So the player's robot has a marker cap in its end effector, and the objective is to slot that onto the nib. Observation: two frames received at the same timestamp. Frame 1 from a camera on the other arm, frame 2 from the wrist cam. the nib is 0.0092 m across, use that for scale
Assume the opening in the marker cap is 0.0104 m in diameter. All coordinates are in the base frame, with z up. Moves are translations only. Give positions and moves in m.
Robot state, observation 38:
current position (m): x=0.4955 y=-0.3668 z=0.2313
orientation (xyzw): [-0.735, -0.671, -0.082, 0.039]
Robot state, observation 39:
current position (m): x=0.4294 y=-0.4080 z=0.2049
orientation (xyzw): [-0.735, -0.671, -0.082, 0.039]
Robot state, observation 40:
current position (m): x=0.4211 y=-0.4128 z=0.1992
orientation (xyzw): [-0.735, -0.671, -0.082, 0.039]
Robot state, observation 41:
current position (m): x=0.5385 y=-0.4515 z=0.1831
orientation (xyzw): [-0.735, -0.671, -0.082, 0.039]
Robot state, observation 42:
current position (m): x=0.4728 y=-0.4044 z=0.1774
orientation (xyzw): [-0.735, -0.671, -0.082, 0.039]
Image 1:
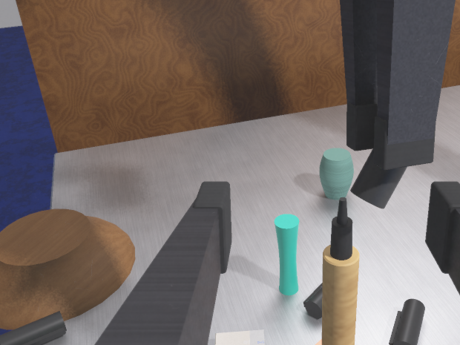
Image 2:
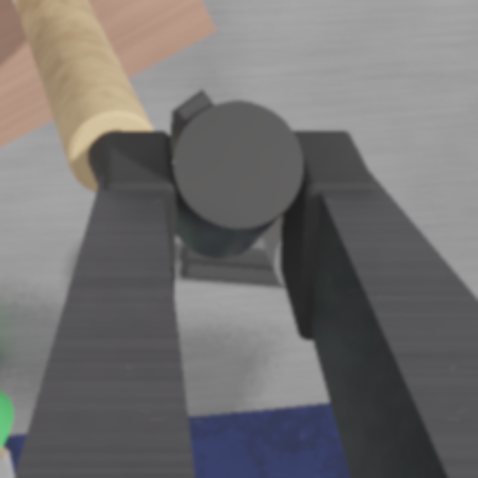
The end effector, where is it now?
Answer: x=0.4728 y=-0.4044 z=0.1774
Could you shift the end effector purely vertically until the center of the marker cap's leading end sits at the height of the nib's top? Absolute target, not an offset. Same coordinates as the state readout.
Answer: x=0.4728 y=-0.4044 z=0.1732
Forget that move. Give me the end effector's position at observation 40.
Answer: x=0.4211 y=-0.4128 z=0.1992
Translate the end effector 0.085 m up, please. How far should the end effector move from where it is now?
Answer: x=0.0000 y=0.0000 z=0.0850
